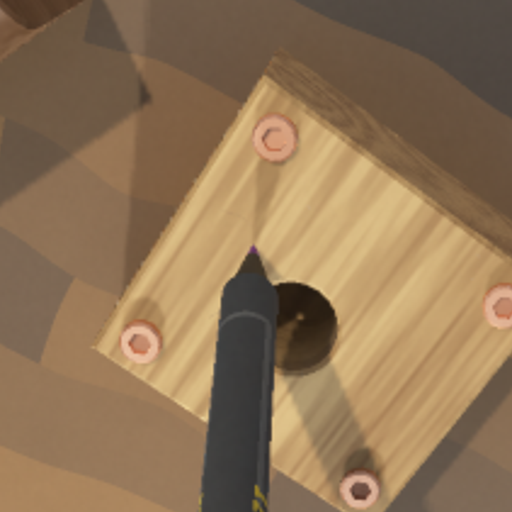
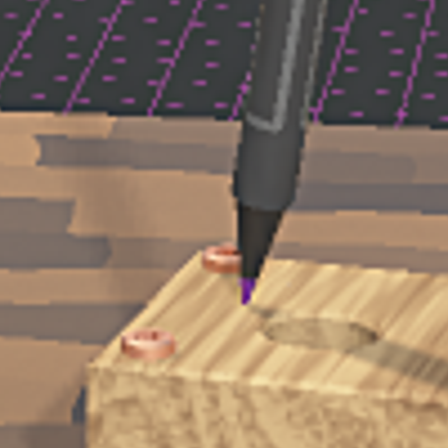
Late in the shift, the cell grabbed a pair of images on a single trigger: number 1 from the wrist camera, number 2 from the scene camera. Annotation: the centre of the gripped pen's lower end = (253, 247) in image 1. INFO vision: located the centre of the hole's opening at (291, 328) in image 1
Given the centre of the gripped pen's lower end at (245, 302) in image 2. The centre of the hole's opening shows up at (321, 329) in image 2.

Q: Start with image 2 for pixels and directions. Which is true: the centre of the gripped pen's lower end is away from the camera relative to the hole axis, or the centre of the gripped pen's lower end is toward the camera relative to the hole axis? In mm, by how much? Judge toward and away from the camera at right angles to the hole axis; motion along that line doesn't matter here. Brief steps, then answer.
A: Image 2: leading end at (245, 302), hole at (321, 329)
Image 1: leading end at (253, 247), hole at (291, 328)
Let g be the gap along the axis, d the offset away from image 2's camera, and s the offset to the right in image 2
s ≈ -8.9 mm
In image 2 it looks 2.9 mm out along the axis: 0.95 g + 0.3 d = 2.9
In image 1 it looks -9.3 mm out along the axis: 0.33 g - 0.94 d + 0.12 s = -9.3
Solving: g = 0.3 mm, d = 8.8 mm
=> 8.8 mm away
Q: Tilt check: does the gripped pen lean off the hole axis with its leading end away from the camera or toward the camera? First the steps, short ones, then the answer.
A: If it were straight, the gripped pen would be seen about 73° from end-on
It's seen about 63° from end-on
Its tail end leans 73 - 63 = 10° toward the camera, so its leading end points away from the camera
=> away
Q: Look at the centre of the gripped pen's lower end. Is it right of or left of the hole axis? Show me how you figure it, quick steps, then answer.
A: Leading end at (245, 302), hole at (321, 329)
Gap along the axis ≈ 0.2 mm
Pushed straight in, it lands at (244, 304)
Its miss has a component of 77.5 px left
Scale that way ≈ 8.71 px/mm
Offset = 77.5 / 8.71 = 8.9 mm
=> left
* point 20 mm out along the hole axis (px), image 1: (280, 378)
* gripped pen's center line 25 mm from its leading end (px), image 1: (246, 342)
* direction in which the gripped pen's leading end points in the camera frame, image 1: [-0.01, -0.66, 0.75]
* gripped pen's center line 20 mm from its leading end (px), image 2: (270, 147)
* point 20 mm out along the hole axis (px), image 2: (326, 160)
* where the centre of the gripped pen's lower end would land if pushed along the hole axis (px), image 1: (253, 247)
